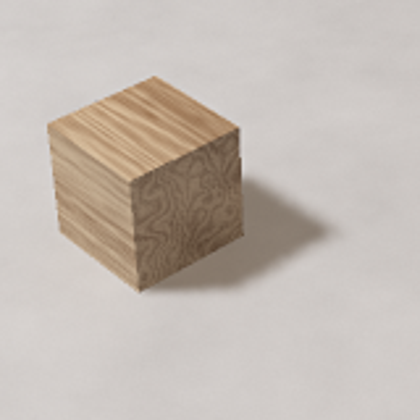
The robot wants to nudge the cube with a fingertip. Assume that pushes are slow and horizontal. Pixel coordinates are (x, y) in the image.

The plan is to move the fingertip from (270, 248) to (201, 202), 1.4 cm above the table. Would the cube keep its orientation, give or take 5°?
No
